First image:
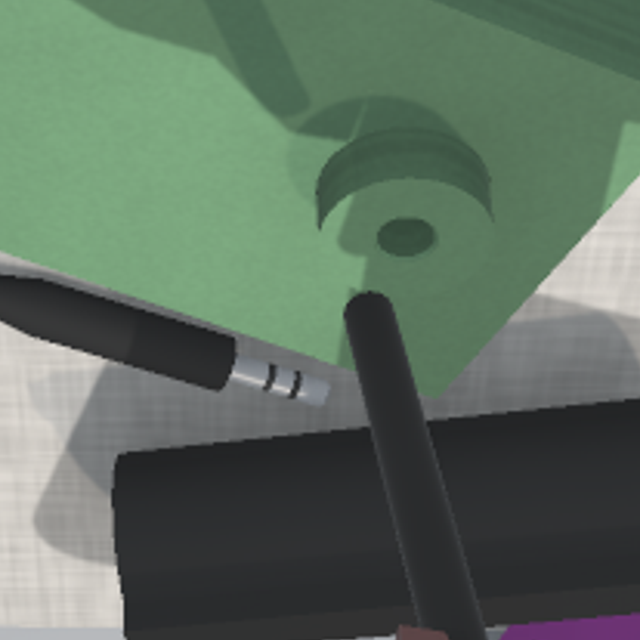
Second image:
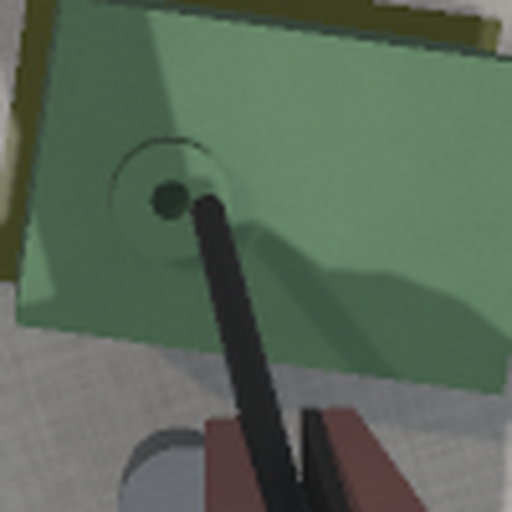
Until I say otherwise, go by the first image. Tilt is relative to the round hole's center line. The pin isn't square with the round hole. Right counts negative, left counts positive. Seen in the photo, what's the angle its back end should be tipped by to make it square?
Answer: 6°
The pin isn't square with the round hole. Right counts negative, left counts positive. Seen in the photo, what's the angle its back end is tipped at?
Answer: -6°
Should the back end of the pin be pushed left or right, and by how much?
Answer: Left, 6°
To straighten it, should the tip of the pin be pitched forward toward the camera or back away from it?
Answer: The tip should be pitched forward toward the camera.
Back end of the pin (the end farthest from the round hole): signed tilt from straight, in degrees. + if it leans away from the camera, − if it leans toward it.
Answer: -20°
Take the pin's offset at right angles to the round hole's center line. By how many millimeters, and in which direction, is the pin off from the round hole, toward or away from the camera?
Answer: 1.1 mm toward the camera
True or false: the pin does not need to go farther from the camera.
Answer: False
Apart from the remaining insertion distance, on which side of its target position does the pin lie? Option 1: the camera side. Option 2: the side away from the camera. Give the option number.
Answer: 1
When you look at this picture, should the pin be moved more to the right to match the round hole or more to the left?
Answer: right
